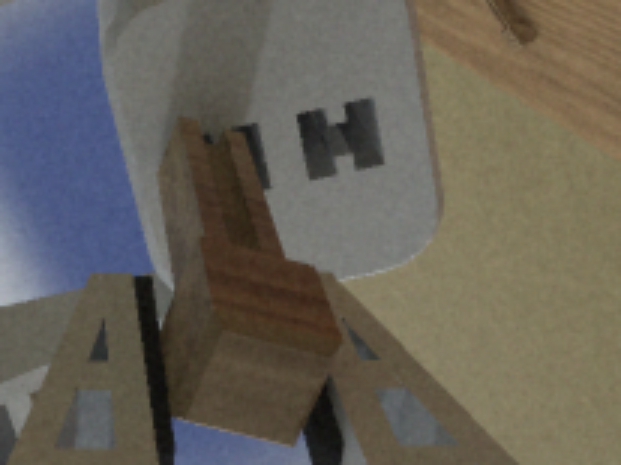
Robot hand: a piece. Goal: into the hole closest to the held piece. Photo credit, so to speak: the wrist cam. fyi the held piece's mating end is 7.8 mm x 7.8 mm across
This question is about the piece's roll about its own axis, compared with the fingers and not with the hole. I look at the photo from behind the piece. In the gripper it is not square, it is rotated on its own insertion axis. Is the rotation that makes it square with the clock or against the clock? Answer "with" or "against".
against
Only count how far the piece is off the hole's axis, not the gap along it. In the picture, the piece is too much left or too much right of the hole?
Too much left
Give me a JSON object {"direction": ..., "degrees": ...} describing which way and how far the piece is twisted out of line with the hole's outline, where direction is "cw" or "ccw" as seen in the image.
{"direction": "cw", "degrees": 31.1}
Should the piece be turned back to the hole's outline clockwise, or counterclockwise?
counterclockwise
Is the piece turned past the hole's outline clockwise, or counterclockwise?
clockwise
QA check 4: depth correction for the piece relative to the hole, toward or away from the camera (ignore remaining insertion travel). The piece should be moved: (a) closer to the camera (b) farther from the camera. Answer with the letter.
b
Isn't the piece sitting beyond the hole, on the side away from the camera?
No
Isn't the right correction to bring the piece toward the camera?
No
